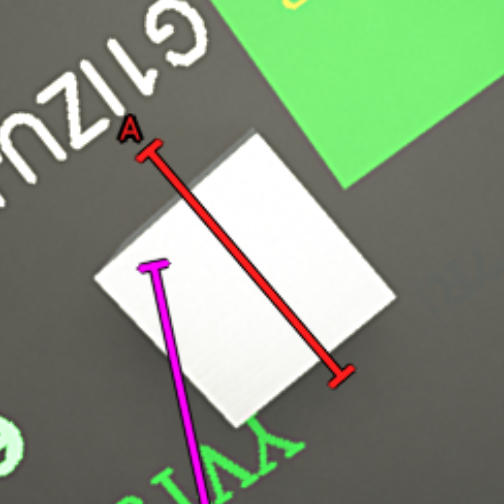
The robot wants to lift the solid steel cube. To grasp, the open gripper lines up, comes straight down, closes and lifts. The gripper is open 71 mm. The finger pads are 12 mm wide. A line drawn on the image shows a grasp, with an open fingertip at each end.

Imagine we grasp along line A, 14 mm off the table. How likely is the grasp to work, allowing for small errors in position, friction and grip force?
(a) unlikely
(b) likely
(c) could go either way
b
